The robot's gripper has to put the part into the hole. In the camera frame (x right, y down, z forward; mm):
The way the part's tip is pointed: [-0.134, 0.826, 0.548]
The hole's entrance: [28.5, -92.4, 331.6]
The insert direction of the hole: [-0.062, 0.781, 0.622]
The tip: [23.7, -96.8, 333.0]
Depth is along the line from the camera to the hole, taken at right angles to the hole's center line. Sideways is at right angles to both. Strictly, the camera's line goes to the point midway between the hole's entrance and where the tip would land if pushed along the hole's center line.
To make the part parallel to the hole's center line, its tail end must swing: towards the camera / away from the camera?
towards
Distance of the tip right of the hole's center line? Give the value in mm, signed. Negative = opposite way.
-5.4
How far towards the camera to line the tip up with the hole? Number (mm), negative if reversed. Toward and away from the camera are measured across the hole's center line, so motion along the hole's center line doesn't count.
3.3
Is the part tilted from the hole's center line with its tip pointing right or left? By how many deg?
left, 3.6°
